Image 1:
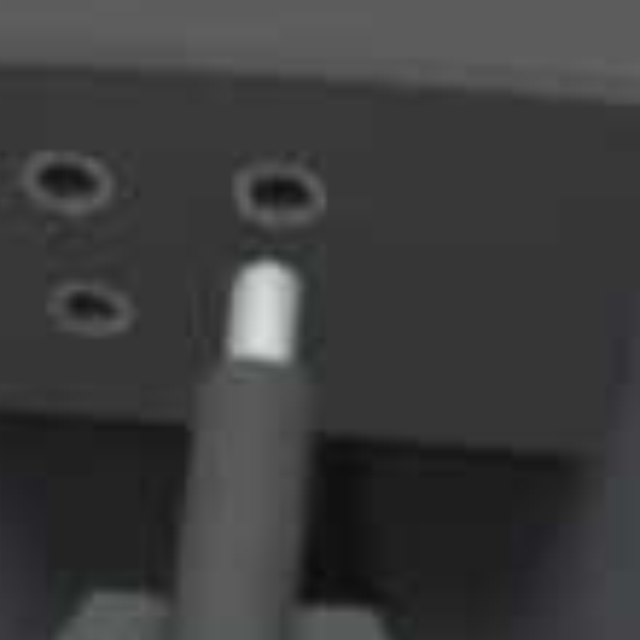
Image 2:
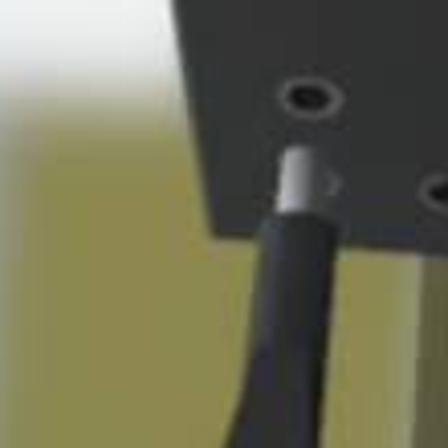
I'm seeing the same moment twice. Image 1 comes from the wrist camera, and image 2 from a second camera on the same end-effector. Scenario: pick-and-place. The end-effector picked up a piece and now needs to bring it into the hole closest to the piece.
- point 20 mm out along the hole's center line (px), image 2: [293, 235]
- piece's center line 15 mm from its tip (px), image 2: [296, 262]
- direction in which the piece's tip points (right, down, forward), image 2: [0.09, -0.88, 0.47]
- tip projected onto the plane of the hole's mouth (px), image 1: [279, 199]
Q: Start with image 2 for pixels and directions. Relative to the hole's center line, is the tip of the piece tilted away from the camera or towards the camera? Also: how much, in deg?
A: 1° away
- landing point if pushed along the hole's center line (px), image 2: [314, 98]
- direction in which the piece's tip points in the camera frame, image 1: [0.09, -0.88, 0.47]
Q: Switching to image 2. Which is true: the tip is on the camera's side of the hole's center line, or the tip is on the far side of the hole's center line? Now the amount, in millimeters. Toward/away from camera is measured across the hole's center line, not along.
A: 0 mm
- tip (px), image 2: [307, 155]
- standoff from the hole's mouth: 9 mm
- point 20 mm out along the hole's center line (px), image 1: [254, 386]
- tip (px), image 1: [268, 278]
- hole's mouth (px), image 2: [310, 98]
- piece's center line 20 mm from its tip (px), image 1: [247, 486]
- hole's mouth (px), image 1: [279, 195]
